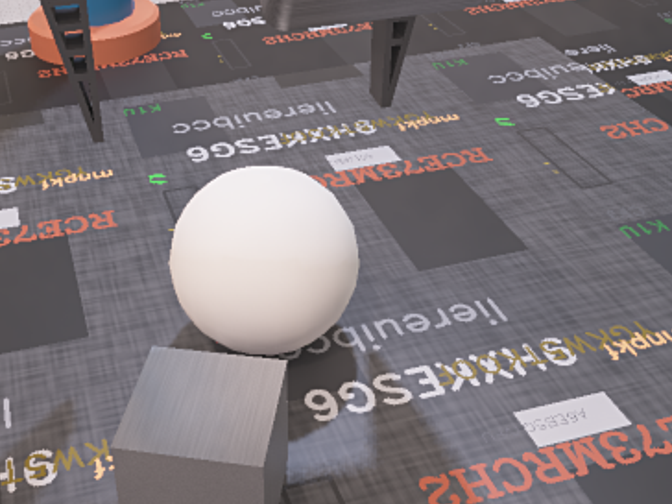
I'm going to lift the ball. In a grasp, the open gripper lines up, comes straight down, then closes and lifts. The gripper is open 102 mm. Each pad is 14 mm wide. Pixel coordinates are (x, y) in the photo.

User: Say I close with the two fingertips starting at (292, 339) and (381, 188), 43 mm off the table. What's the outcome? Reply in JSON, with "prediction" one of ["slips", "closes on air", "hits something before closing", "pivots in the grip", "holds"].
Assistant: {"prediction": "slips"}
